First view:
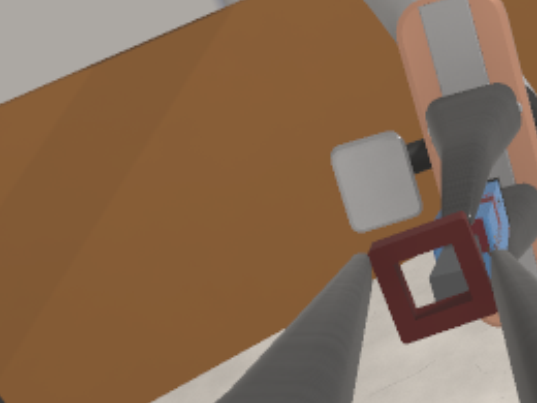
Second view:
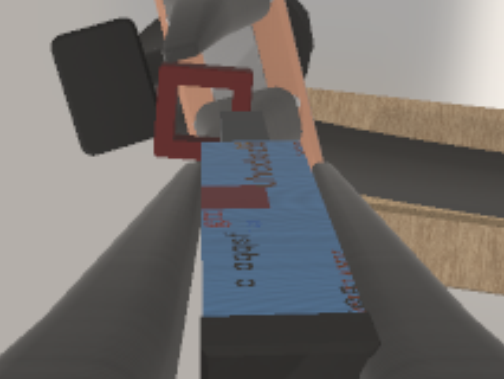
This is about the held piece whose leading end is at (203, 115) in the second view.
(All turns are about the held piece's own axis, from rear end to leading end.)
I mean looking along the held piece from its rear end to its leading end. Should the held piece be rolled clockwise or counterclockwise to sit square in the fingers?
Clockwise

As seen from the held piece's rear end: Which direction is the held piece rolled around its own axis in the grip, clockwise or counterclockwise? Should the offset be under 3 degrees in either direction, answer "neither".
Counterclockwise

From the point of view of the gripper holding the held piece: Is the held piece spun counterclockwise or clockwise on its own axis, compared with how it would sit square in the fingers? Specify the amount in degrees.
Counterclockwise, 19 degrees

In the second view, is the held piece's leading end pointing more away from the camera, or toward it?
Toward
